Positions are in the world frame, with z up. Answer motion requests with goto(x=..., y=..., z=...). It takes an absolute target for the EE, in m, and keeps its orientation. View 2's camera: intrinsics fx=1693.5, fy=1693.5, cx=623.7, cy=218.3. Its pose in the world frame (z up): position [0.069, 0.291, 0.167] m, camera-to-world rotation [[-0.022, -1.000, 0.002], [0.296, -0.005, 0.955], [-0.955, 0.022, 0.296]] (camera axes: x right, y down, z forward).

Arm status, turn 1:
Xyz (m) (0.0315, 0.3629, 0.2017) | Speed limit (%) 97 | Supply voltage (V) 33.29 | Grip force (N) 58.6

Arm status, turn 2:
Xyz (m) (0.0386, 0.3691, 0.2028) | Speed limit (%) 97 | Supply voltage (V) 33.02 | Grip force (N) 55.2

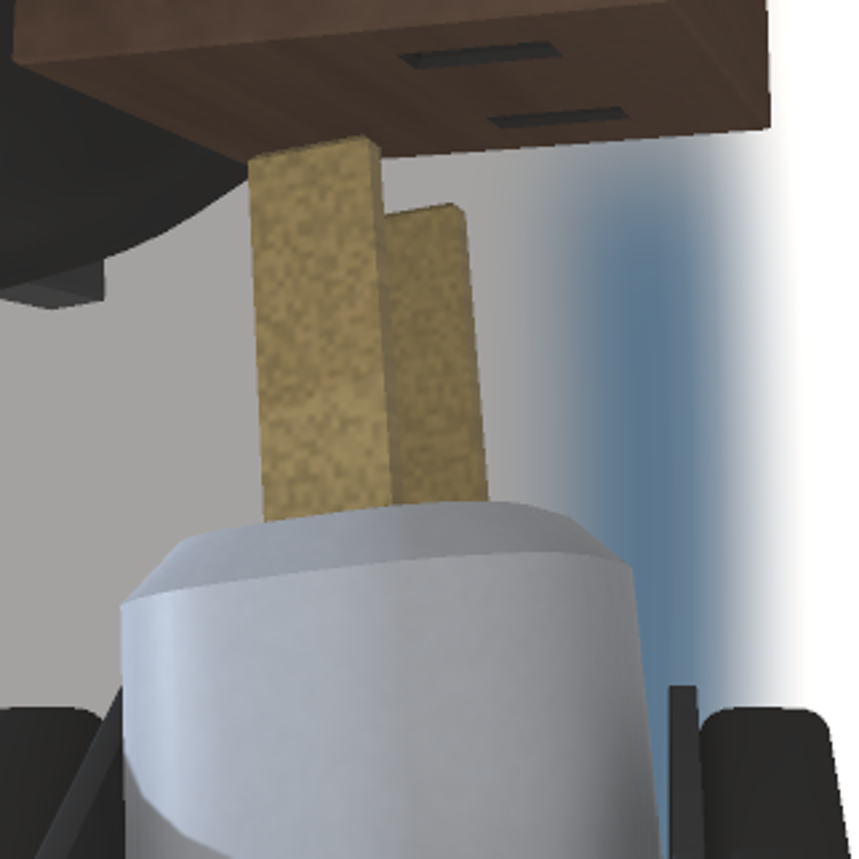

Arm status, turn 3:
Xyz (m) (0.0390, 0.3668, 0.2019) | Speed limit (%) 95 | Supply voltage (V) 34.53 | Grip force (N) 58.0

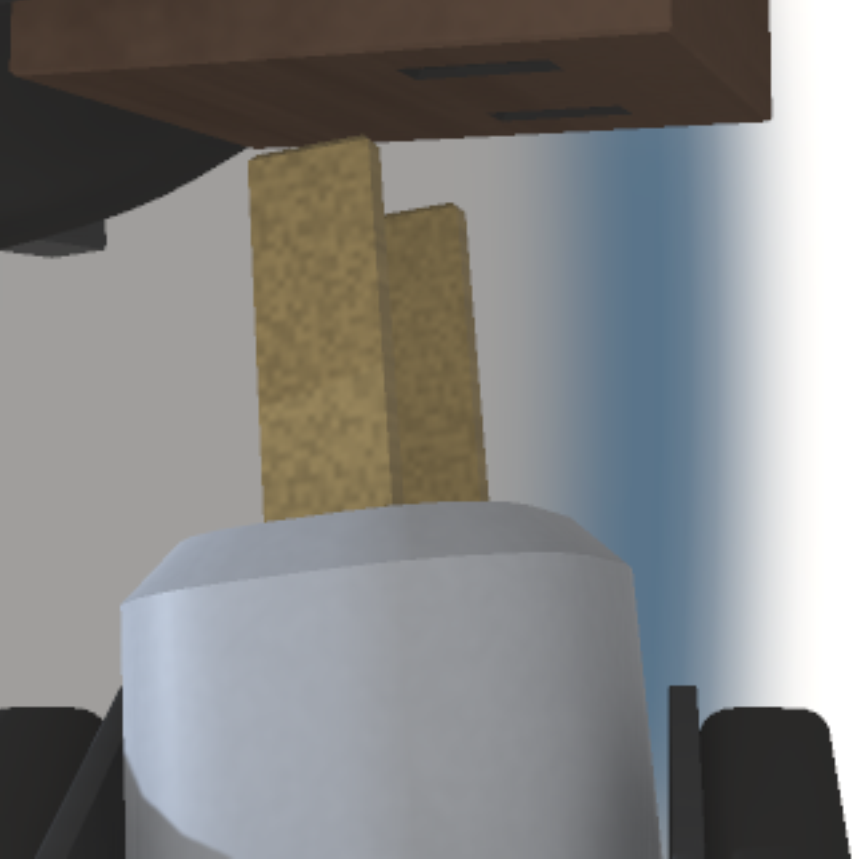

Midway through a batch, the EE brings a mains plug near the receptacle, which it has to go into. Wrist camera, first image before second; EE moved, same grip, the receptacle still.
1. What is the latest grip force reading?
58.0 N
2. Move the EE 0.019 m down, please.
goto(x=0.0390, y=0.3668, z=0.1829)
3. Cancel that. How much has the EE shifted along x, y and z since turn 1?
(0.0075, 0.0039, 0.0002)
